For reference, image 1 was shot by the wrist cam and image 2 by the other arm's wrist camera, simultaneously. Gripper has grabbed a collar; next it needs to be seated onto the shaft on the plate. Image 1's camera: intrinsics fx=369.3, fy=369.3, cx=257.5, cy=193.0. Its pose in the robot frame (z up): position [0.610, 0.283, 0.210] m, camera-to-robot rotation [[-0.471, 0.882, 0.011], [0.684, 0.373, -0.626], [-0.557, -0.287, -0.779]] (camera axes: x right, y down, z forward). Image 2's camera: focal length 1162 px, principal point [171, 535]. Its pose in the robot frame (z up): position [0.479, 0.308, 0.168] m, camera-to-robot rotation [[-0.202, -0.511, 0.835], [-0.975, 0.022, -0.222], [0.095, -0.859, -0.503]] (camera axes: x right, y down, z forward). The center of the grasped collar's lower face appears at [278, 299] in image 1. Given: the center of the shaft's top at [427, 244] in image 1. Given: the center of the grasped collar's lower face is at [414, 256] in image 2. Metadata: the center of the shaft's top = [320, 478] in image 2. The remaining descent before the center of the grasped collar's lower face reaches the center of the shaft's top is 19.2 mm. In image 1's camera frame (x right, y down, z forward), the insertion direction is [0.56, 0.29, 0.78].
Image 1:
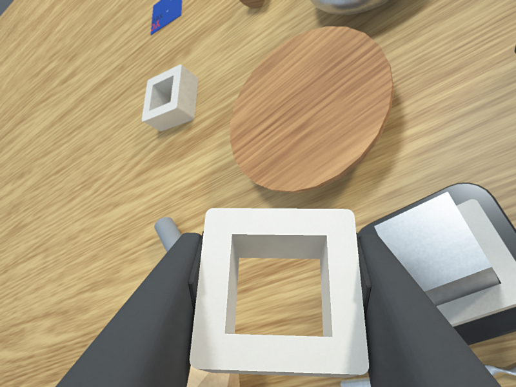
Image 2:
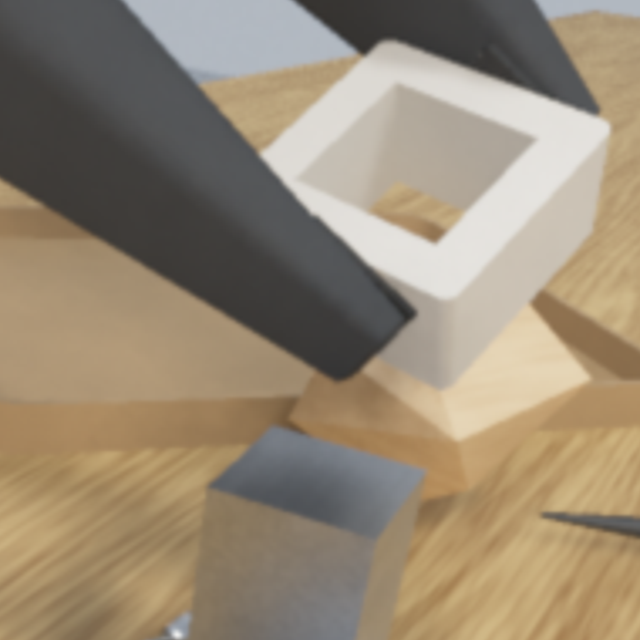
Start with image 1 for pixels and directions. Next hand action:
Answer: Swing the collar's top 19° down in the image and 26° away from the camera, pivoting on its leading end. Turn it 17° counterclockwise, as seen from its top. Move the collar 27 mm up in the image and 27 mm towards the camera. Then guide it straight on.
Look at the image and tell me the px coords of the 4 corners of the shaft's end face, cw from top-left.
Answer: [374, 226], [447, 192], [492, 266], [407, 298]
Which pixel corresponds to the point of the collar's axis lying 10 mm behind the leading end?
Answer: [278, 290]
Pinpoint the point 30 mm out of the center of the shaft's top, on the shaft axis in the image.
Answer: [398, 218]
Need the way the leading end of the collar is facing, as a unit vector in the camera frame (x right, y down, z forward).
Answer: [0.05, 0.47, 0.88]
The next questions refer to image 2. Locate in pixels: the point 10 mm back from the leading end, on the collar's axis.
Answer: [414, 204]
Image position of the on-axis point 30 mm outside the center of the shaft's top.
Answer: [362, 244]
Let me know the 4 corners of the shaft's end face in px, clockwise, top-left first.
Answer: [206, 486], [273, 425], [427, 470], [376, 540]
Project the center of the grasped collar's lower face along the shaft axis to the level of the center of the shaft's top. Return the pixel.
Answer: [389, 379]
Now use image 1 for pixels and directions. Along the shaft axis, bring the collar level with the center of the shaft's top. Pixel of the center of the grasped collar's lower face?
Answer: [310, 303]
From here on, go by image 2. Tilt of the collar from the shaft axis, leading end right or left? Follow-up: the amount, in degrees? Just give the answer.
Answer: 8° right
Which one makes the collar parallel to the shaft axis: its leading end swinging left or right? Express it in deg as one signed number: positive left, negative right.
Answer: 8
